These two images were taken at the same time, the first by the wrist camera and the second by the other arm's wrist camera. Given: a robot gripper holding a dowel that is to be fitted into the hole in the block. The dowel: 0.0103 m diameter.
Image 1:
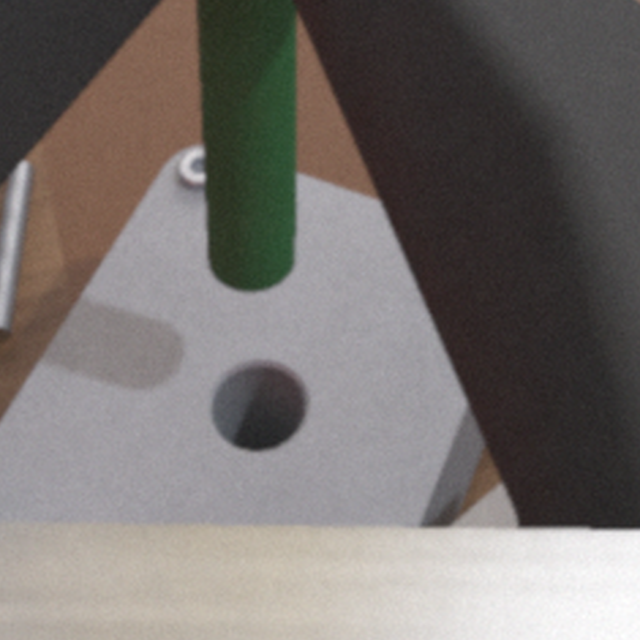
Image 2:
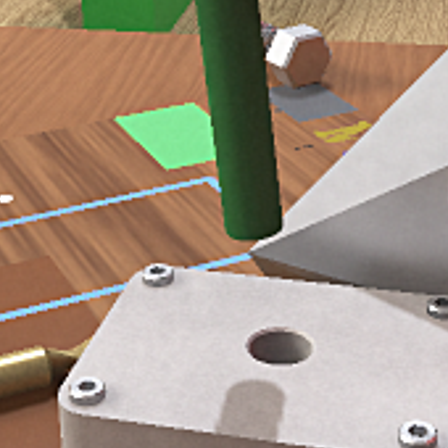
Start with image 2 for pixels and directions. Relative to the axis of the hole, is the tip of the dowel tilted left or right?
right
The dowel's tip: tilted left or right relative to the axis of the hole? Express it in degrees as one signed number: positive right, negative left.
5
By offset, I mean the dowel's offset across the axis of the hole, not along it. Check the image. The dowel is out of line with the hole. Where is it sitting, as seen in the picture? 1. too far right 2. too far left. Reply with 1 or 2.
2
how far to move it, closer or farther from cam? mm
farther, 1.0 mm
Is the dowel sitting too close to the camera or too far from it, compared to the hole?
Too close
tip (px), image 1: (252, 257)
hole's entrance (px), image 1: (258, 405)
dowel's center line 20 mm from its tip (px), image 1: (249, 135)
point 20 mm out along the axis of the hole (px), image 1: (253, 316)
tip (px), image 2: (254, 227)
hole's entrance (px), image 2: (280, 345)
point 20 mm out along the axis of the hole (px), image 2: (280, 249)
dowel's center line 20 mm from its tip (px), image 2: (241, 122)
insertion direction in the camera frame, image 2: [0.03, 0.91, 0.41]
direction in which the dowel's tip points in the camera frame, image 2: [0.12, 0.91, 0.41]
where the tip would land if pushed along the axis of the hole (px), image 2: (255, 348)
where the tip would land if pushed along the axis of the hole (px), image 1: (258, 371)
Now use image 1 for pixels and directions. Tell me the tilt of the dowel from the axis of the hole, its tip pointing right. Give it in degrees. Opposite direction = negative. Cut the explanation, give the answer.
-1
